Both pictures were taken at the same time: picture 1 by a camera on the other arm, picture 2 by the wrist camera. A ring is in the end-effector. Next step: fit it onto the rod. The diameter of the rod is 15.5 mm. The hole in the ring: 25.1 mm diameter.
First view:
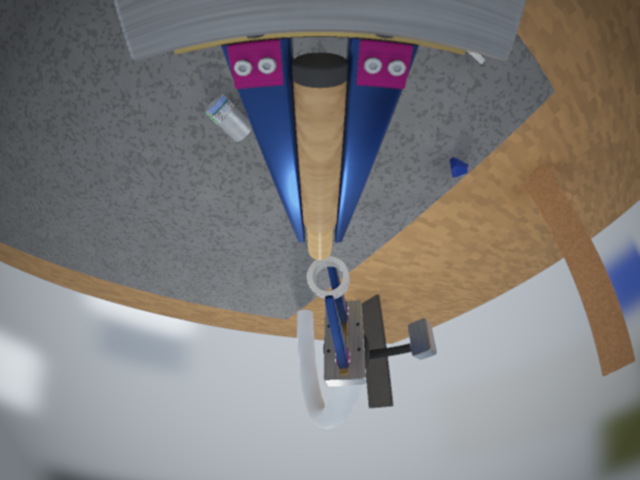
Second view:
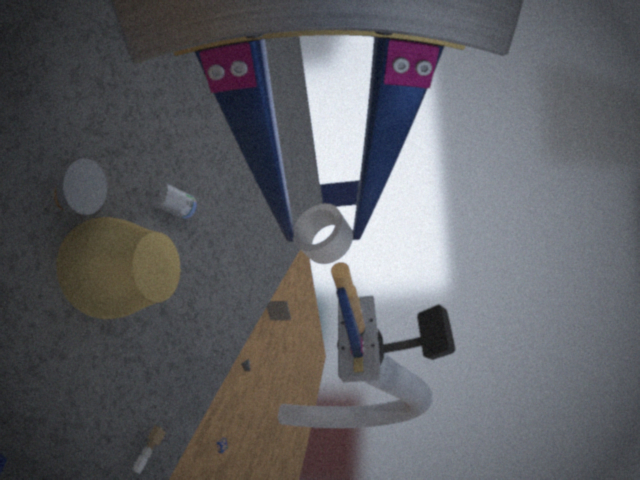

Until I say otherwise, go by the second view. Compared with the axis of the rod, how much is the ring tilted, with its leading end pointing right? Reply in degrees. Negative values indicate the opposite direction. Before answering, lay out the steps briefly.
Leading end at (329, 241)
10 mm back along its center line: (322, 233)
If it were straight, that would be at (326, 230)
The difference has a component of 4.0 px left
At about 1.59 px/mm, that's 4.0 / 1.59 = 2.5 mm
Its rear end leans asin(2.5 / 10) = 14° that way, so its leading end points right
So: +14
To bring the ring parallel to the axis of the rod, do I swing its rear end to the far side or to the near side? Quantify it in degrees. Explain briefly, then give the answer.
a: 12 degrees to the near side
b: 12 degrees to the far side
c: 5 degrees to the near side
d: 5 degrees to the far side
Leading end at (329, 241)
10 mm back along its center line: (322, 233)
If it were straight, that would be at (326, 230)
The difference has a component of 0.9 px to the near side
At about 1.12 px/mm, that's 0.9 / 1.12 = 0.8 mm
Its rear end leans asin(0.8 / 10) = 5° that way, so its leading end points to the far side
So: d
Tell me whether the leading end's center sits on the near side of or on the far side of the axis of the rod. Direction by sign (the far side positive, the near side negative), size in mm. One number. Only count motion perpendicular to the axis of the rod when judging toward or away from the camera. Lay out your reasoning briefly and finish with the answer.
The second view: leading end at (329, 241), rod at (339, 269)
The first view: leading end at (327, 276), rod at (320, 249)
Let g be the gap along the axis, d the offset away from the second view's camera, and s the offset to the right in the second view
s ≈ -1.4 mm
In the second view it looks 19.9 mm out along the axis: 0.59 g + 0.8 d = 19.9
In the first view it looks 6.3 mm across the axis (right is positive): -0.98 d - 0.22 s = 6.3
Solving: g = 42.0 mm, d = -6.1 mm
So: -6.1
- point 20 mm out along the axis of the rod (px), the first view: (320, 263)
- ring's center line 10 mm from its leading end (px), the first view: (328, 278)
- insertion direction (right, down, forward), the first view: [0.00, -0.54, -0.84]
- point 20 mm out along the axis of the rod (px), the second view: (335, 254)
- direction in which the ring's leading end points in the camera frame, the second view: [0.45, 0.50, 0.74]
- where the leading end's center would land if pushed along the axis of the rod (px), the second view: (339, 276)
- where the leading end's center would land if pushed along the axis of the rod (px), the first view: (329, 249)
